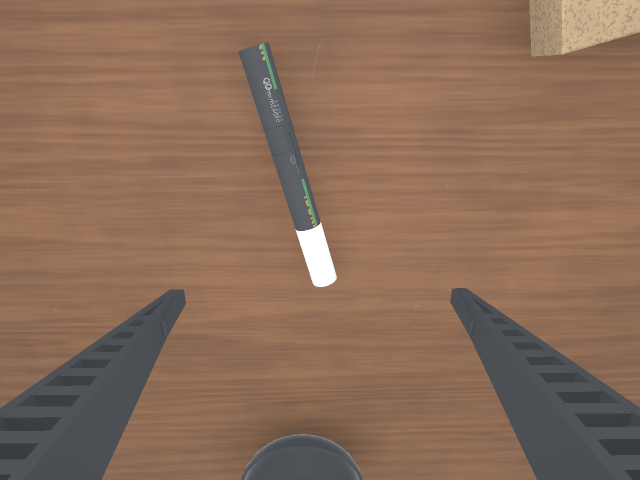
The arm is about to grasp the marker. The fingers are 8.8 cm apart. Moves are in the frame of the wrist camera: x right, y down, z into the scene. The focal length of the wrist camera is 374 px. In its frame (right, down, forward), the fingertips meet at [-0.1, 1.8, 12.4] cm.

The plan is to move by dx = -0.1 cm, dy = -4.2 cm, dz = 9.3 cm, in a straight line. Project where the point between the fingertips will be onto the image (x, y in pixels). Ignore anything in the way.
[317, 199]

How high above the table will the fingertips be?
1.3 cm

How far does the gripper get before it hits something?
All the way
